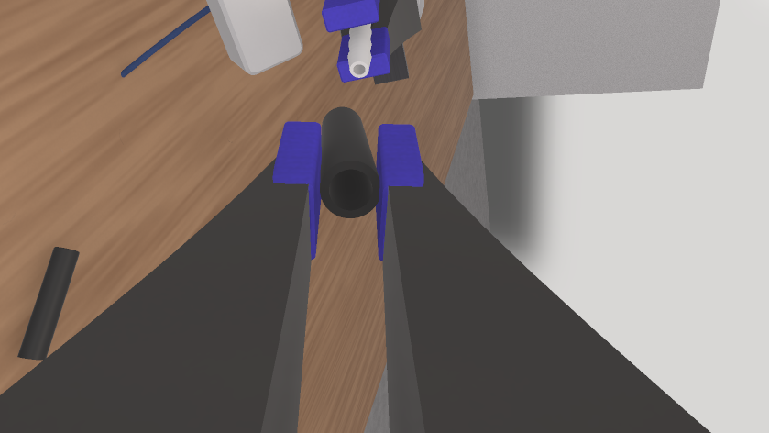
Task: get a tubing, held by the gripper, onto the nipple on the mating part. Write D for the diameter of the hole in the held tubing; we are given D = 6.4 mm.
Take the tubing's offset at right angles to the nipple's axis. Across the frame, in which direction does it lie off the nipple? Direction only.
left
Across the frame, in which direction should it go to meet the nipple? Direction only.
right
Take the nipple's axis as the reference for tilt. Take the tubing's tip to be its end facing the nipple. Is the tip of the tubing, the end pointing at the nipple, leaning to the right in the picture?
No
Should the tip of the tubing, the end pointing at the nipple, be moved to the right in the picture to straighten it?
Yes
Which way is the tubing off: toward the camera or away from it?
Away from the camera, 1.3 mm.
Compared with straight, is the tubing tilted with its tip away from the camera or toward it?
It's tilted with its tip away from the camera.
